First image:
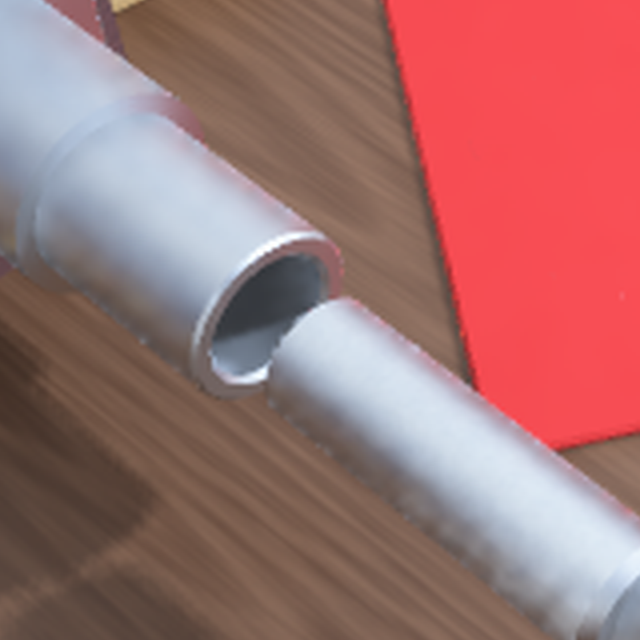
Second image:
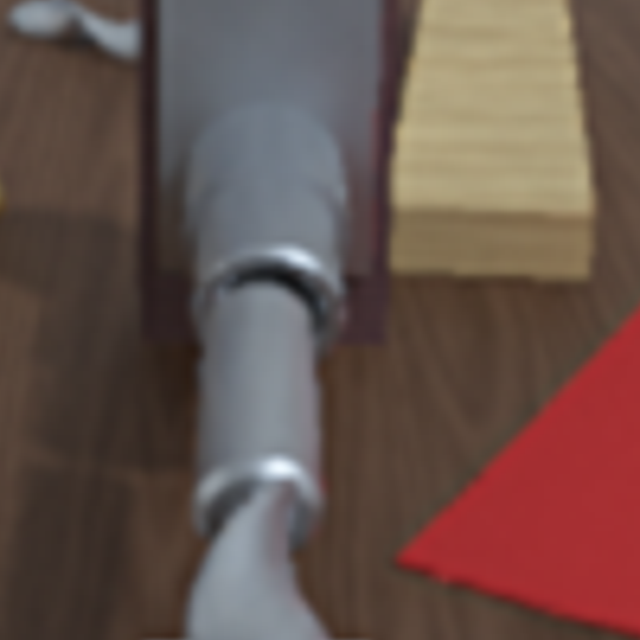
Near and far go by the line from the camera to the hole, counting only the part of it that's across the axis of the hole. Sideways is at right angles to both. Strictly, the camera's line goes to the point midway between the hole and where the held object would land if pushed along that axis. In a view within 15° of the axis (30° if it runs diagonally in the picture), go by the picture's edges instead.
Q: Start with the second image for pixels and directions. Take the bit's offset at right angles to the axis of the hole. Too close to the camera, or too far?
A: Too close.

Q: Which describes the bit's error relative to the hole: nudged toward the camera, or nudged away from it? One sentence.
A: It's nudged toward the camera.

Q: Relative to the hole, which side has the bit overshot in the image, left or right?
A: Left
